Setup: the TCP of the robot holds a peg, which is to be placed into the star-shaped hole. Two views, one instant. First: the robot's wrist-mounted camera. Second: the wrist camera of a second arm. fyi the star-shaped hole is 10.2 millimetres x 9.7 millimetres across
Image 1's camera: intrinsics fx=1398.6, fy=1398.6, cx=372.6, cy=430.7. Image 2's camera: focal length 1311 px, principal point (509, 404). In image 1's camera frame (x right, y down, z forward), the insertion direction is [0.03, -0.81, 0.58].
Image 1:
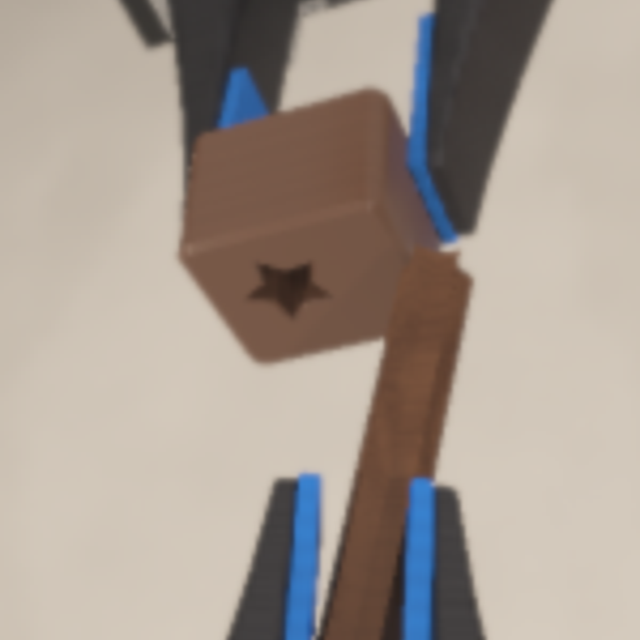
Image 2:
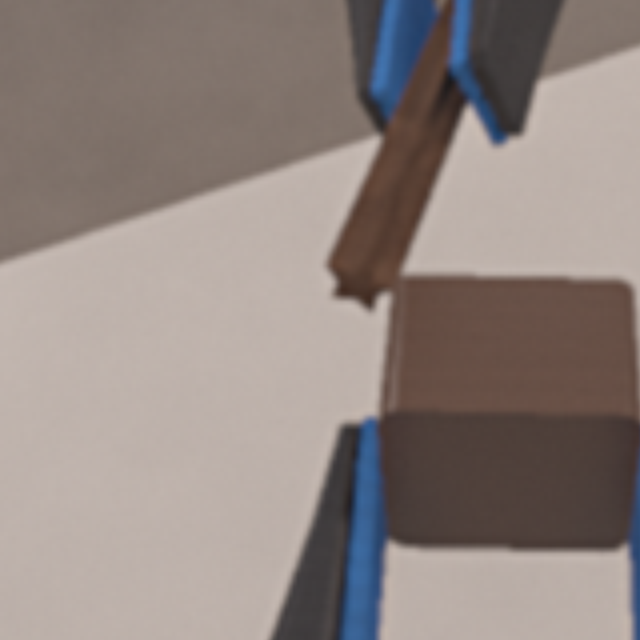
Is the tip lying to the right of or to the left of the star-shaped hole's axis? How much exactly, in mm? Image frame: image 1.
right, 17 mm

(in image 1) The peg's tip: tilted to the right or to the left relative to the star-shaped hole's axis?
right

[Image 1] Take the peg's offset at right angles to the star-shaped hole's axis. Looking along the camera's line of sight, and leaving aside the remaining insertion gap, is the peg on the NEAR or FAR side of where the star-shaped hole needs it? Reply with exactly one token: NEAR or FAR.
NEAR

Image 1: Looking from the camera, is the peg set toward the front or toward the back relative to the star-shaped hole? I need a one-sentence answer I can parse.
It is set toward the front.

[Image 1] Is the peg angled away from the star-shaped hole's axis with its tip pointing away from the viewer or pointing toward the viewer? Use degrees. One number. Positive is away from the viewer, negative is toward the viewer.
-6

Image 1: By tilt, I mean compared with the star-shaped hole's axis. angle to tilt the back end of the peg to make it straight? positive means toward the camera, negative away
+6°

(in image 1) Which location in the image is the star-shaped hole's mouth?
(288, 289)

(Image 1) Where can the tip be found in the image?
(438, 262)

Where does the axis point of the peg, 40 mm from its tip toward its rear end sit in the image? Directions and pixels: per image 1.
(367, 593)

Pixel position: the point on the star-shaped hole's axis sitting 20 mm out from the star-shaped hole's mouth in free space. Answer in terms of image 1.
(276, 427)

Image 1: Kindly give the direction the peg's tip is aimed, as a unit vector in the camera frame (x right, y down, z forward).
[0.19, -0.85, 0.49]

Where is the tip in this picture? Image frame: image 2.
(356, 288)

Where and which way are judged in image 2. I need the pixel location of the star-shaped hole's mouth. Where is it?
(533, 337)

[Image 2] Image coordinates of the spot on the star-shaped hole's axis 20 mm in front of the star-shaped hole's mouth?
(534, 214)

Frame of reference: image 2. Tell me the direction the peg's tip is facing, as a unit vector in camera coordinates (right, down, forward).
[-0.20, 0.72, -0.66]

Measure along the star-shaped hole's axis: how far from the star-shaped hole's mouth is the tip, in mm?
4 mm

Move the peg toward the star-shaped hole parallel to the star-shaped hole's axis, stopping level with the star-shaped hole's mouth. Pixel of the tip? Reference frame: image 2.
(352, 315)

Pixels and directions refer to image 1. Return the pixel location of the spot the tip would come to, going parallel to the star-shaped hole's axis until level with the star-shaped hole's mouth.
(438, 235)

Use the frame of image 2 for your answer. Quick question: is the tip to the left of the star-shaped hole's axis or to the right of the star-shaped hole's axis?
left

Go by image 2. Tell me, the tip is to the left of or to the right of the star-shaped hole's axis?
left
